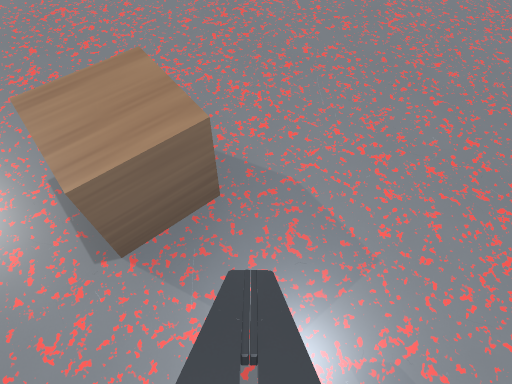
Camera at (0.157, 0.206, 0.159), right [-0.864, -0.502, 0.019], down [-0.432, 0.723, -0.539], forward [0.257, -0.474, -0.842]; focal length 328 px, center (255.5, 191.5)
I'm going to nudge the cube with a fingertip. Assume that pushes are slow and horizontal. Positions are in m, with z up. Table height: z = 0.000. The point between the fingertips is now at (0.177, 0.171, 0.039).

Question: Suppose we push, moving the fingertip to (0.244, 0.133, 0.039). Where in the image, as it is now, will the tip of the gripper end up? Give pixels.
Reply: (171, 139)

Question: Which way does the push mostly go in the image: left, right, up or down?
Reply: up

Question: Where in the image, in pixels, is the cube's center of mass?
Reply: (130, 153)

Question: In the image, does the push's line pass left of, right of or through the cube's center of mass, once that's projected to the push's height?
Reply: Right of it

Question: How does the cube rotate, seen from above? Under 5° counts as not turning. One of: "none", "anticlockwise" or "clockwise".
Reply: anticlockwise

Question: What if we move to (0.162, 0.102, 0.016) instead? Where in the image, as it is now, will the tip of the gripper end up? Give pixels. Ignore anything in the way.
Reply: (342, 190)

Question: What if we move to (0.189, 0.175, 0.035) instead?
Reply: (219, 271)
